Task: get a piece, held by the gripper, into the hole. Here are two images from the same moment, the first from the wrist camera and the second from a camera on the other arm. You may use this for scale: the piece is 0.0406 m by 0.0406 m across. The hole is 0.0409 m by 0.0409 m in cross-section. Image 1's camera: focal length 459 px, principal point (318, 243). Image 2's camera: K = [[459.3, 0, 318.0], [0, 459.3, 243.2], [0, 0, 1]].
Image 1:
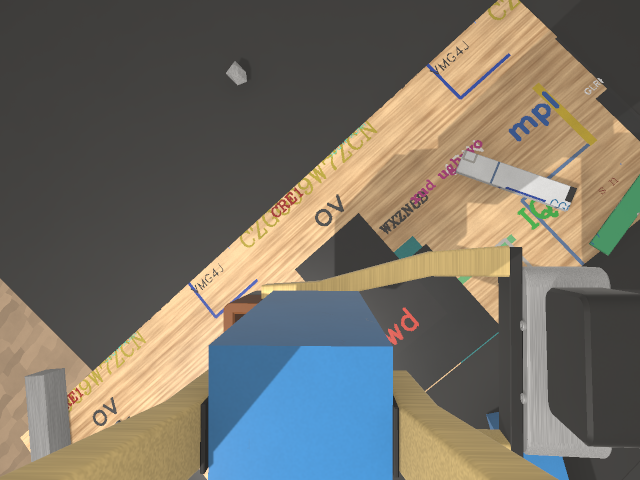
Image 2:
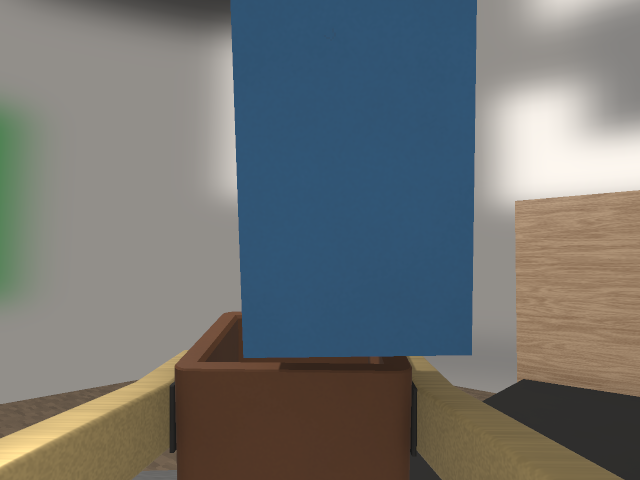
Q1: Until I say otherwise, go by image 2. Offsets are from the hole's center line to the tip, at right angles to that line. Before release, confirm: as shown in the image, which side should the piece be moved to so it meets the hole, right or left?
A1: Left
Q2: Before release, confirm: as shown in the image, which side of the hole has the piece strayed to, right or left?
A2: Right
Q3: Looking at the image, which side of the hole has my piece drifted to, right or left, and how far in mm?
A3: Right, 12.6 mm
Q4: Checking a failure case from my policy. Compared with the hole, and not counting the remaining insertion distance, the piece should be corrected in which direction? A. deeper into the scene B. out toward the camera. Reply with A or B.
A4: A
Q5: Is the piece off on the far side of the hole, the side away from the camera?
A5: No
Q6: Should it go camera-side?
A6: No.
